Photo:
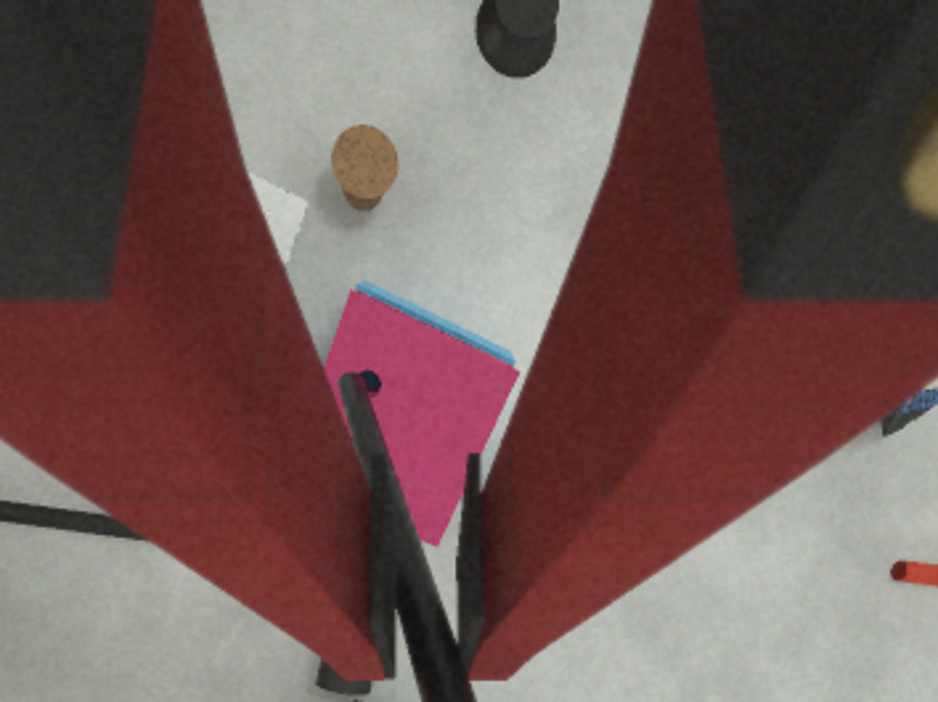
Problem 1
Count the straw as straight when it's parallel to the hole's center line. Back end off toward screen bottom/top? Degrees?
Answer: Toward screen bottom, 12°
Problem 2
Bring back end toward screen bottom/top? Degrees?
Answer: Toward screen top, 12°
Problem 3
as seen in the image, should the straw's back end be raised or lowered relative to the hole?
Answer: it should be raised.
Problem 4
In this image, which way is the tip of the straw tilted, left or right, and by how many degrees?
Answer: Left, 11 degrees
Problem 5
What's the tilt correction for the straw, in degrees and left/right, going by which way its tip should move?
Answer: 11° right
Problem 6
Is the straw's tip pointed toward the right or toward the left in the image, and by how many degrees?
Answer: Toward the left, 11°
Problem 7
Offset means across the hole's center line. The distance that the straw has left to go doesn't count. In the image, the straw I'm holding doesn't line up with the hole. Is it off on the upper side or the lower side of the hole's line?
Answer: upper
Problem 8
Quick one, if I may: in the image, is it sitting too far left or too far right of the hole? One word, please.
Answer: left
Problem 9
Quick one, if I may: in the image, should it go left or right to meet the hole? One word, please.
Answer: right
